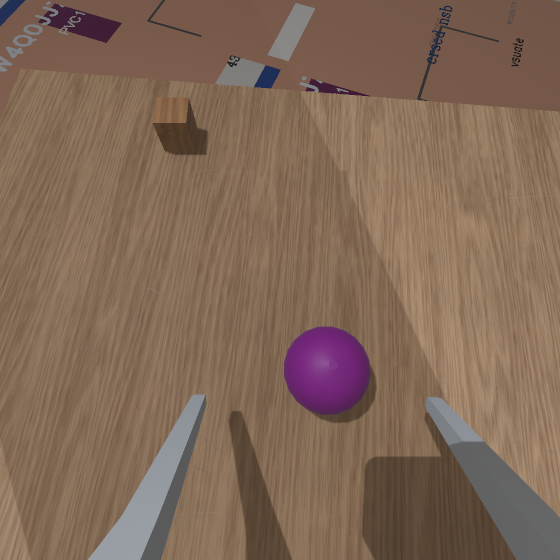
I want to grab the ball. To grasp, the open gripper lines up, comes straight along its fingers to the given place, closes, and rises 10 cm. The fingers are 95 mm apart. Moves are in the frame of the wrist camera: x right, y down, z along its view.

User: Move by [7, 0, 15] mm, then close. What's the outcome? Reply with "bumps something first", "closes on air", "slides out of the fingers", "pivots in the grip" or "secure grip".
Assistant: secure grip

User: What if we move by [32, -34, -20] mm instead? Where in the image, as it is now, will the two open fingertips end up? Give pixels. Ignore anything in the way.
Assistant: [280, 326] and [533, 330]

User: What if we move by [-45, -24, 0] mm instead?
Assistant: [100, 344] and [321, 347]
